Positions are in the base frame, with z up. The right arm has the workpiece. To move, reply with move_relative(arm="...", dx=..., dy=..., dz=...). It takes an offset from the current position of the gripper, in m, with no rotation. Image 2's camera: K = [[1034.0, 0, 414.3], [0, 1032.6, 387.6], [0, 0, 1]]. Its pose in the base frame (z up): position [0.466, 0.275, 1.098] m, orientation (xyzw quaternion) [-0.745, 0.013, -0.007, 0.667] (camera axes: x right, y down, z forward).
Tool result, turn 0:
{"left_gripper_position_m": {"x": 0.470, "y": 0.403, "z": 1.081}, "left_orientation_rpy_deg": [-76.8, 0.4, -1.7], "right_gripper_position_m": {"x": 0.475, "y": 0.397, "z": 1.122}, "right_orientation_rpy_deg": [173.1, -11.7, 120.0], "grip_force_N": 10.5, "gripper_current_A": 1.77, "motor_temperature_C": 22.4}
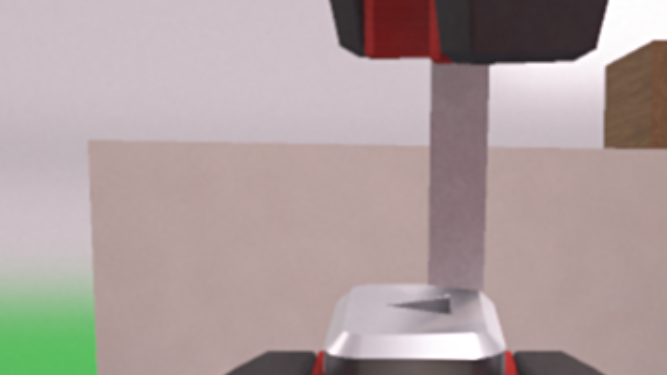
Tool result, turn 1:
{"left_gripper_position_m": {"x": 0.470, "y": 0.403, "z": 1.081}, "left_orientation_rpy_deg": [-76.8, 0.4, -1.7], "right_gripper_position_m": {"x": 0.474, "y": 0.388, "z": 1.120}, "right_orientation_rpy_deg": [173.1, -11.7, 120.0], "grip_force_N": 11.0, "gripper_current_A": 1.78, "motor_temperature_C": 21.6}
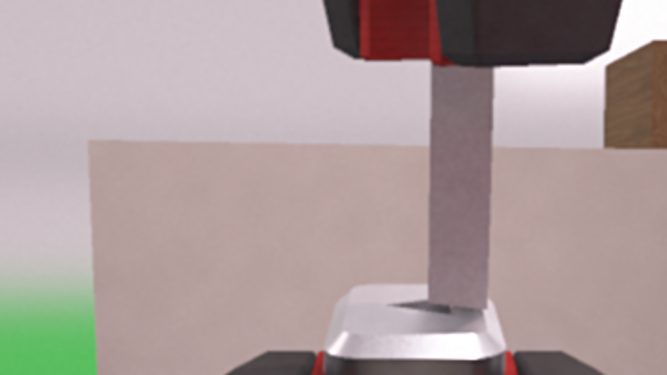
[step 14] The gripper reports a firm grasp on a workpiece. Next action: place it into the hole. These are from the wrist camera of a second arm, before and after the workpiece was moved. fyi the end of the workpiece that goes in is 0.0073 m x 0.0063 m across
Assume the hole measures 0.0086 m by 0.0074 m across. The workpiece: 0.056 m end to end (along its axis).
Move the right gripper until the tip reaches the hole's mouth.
move_relative(arm="right", dx=-0.004, dy=0.000, dz=0.000)
